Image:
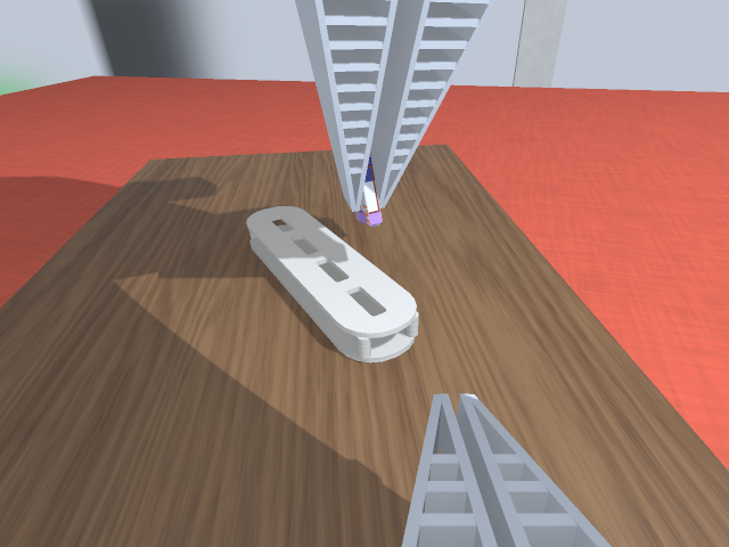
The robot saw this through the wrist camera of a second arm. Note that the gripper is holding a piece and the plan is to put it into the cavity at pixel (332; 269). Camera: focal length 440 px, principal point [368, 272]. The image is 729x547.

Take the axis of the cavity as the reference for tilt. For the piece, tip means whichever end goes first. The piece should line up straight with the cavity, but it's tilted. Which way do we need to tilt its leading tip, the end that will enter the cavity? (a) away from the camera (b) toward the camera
a
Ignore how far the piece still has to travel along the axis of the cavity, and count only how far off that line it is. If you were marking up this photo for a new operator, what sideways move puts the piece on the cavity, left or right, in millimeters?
Left, 17 mm
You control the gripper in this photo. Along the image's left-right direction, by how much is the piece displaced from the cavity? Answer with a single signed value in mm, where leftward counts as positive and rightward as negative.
-17 mm
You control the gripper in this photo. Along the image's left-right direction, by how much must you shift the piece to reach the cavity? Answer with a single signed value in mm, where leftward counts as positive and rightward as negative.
+17 mm
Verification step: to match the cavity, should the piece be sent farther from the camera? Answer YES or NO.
NO
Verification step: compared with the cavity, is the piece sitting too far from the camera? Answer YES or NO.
YES
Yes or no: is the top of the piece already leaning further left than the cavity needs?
yes
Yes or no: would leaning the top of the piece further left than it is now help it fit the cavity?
no
